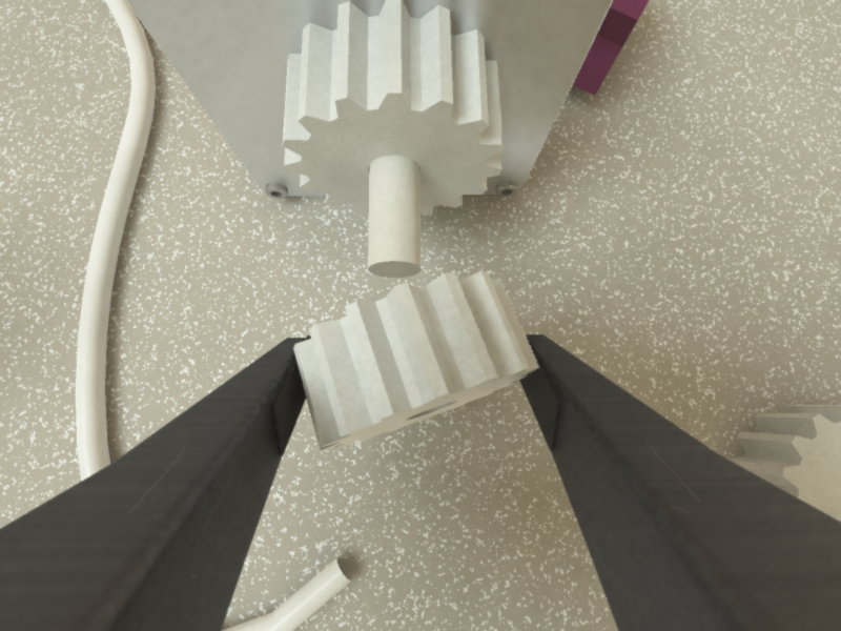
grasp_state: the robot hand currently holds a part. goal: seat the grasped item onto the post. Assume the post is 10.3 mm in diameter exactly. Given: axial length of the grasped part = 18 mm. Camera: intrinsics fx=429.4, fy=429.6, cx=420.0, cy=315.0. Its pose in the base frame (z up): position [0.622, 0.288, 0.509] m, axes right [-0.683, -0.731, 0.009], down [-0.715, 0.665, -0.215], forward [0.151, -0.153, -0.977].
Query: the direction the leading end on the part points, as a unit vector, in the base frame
[0.92, -0.40, -0.08]
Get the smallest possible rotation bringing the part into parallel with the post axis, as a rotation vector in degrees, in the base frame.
[-3, -3, -19]
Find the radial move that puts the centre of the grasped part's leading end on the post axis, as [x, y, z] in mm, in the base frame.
[0.6, 0.7, 7.2]
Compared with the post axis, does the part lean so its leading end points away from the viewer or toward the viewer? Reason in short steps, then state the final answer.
If it were straight, the part would be seen about 79° from end-on
It's seen about 74° from end-on
Its back end leans 79 - 74 = 5° toward the viewer, so its leading end points away from the viewer
Final answer: Away
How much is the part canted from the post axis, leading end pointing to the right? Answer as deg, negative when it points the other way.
-19
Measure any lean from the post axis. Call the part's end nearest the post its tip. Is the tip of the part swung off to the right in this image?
No.
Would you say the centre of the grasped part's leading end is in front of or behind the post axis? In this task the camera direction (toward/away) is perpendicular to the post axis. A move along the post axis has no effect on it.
Behind
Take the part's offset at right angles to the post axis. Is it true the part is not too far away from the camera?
No
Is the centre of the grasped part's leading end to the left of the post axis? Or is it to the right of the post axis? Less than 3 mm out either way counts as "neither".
neither
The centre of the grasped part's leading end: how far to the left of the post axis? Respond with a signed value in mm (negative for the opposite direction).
-1.2
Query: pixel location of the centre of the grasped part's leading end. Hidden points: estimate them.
x=401, y=324
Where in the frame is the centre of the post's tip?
x=394, y=269
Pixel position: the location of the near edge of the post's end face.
x=394, y=260
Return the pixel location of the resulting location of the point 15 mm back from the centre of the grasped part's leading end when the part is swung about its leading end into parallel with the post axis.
x=401, y=398
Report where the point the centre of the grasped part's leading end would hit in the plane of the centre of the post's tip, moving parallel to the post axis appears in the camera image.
x=400, y=280
